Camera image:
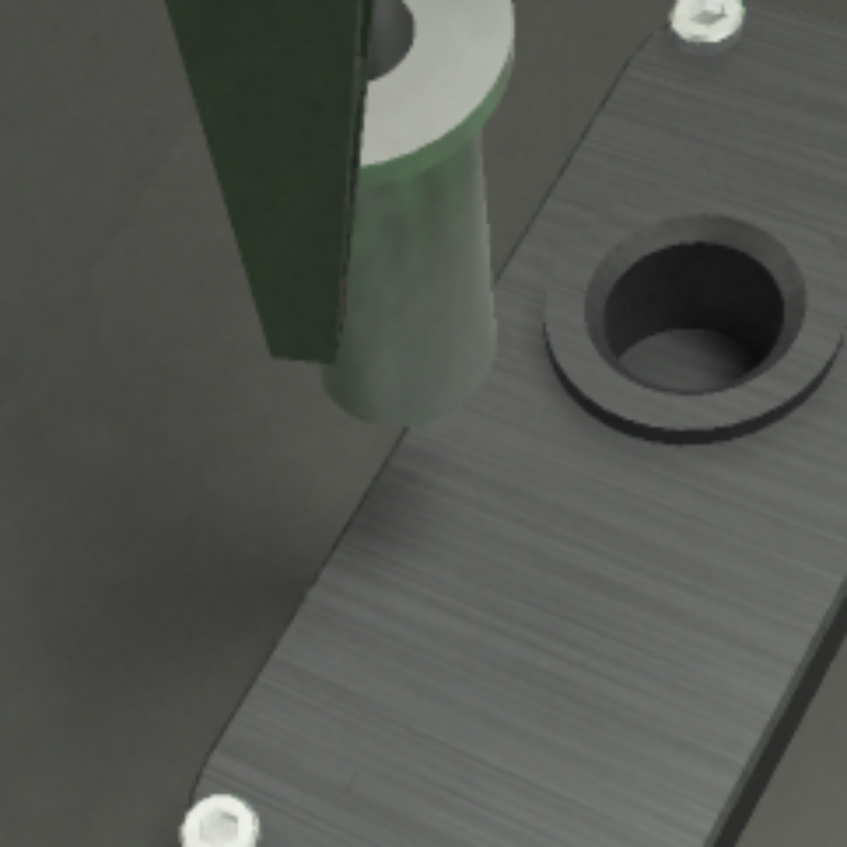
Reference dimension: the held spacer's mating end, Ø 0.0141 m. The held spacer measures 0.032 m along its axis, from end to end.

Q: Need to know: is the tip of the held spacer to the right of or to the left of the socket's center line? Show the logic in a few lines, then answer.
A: Lower end at (404, 347), socket at (694, 303)
Gap along the axis ≈ 19.1 mm
Pushed straight in, it lands at (424, 483)
Its miss has a component of 272.6 px to the left
Scale that way ≈ 11.52 px/mm
Offset = 272.6 / 11.52 = 23.7 mm
Final answer: left

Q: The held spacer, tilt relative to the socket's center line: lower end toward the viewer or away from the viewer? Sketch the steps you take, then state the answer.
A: Lower end at (404, 347)
20 mm back along its center line: (377, 172)
If it were straight, that would be at (377, 161)
The difference has a component of 10.6 px toward the viewer
At about 12.03 px/mm, that's 10.6 / 12.03 = 0.9 mm
Its rear end leans asin(0.9 / 20) = 3° that way, so its lower end points away from the viewer
Final answer: away

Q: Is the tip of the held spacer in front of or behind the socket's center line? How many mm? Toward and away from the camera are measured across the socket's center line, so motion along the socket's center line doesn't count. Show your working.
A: Lower end at (404, 347), socket at (694, 303)
Gap along the axis ≈ 19.1 mm
Pushed straight in, it lands at (424, 483)
Its miss has a component of 162.6 px toward the viewer
Scale that way ≈ 9.63 px/mm
Offset = 162.6 / 9.63 = 16.9 mm
Final answer: in front, 16.9 mm
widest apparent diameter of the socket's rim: 184 px
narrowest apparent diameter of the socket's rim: 148 px
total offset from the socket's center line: 29.1 mm
